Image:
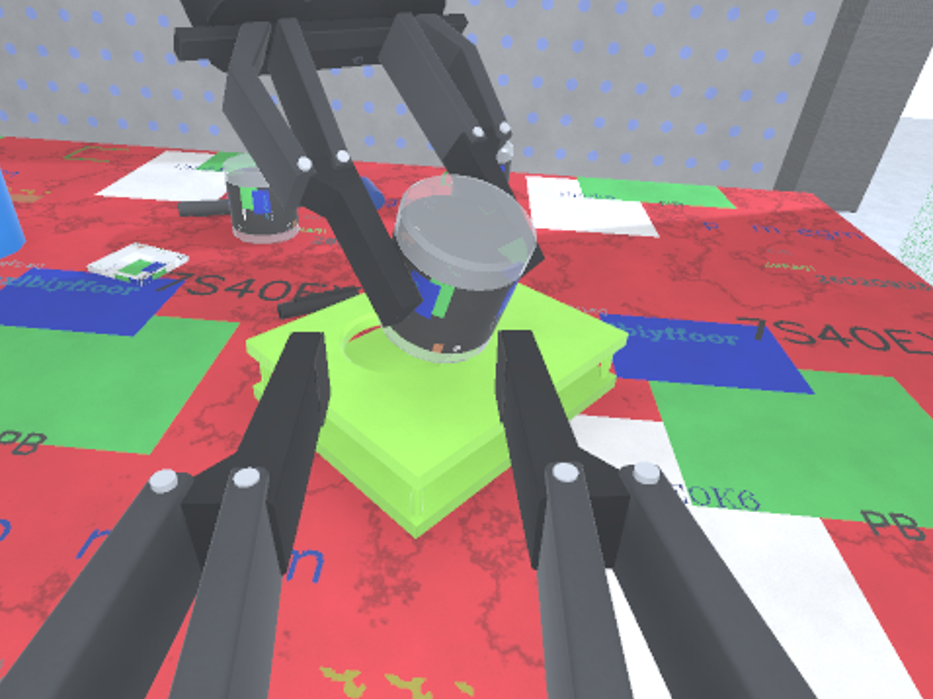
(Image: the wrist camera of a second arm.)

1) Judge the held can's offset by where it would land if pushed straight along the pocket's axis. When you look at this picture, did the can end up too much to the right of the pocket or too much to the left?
right
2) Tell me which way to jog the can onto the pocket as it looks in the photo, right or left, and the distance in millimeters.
Left, 16.6 millimeters
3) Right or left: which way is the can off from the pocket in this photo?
It's off to the right.
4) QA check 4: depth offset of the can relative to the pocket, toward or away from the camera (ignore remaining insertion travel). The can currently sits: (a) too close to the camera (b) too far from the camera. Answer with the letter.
a
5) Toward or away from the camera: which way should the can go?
Away from the camera
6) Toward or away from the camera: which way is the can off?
Toward the camera
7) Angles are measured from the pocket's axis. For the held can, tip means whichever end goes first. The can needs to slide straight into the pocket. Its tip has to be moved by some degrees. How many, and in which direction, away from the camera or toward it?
18 degrees, toward the camera.
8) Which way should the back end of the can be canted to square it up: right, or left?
It should be canted left.
